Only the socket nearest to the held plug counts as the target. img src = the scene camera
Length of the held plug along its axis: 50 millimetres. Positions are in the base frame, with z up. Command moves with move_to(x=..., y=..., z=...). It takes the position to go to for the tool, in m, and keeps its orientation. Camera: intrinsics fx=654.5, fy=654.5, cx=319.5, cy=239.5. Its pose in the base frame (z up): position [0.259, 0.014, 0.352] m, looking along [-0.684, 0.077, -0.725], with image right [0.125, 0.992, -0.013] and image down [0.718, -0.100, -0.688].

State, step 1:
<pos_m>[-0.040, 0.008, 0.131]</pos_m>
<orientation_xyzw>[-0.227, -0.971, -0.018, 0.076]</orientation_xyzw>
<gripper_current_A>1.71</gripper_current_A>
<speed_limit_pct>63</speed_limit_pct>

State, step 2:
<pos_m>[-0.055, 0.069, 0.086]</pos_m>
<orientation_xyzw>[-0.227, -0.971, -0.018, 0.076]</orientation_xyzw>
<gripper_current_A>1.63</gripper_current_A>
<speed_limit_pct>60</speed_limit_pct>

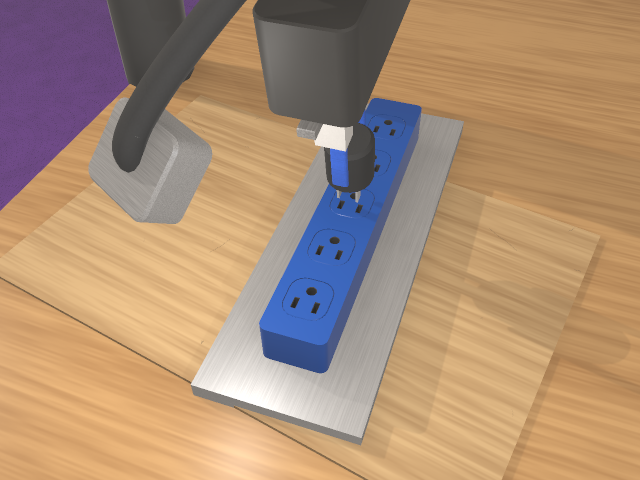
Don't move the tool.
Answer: move_to(x=-0.055, y=0.069, z=0.086)
